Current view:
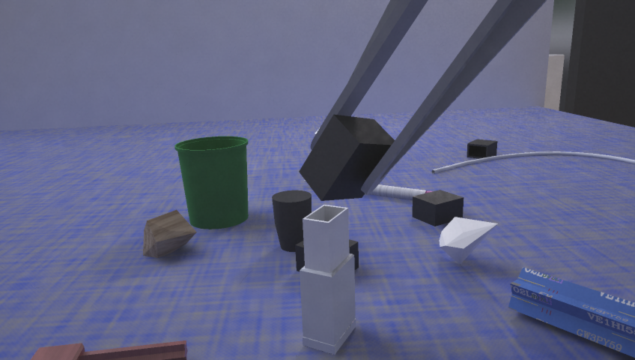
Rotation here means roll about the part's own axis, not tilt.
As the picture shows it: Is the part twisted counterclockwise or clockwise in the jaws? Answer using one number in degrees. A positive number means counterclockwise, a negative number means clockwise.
-21

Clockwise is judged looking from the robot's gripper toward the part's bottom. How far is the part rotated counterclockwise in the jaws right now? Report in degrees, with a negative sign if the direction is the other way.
-21

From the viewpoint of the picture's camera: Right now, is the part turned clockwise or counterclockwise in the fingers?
Clockwise
